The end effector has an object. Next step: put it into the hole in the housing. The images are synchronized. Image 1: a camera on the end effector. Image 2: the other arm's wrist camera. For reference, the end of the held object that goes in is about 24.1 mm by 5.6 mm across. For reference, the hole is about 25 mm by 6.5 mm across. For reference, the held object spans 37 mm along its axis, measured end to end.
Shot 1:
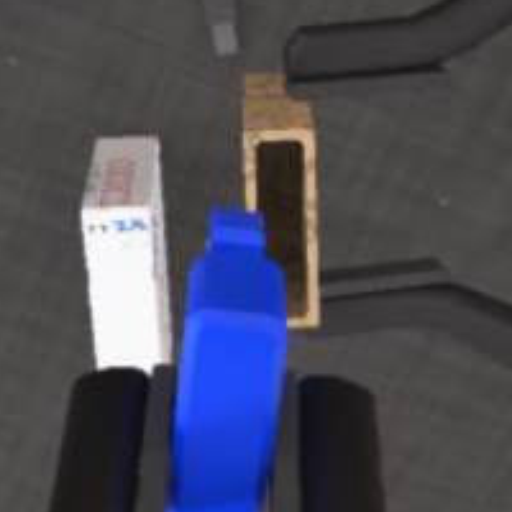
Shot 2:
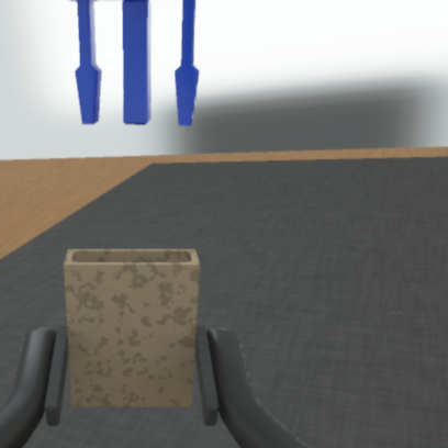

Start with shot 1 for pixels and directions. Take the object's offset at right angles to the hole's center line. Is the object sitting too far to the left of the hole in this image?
Yes
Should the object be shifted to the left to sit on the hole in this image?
No
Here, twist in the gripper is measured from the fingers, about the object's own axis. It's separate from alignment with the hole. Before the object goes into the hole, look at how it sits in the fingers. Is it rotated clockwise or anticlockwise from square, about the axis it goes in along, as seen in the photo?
It's rotated clockwise from square.
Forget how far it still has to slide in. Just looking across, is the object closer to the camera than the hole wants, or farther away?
closer
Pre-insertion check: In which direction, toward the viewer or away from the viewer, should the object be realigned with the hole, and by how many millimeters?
Away from the viewer, 1 mm
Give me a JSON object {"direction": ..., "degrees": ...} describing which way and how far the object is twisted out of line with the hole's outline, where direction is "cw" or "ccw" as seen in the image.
{"direction": "cw", "degrees": 9}
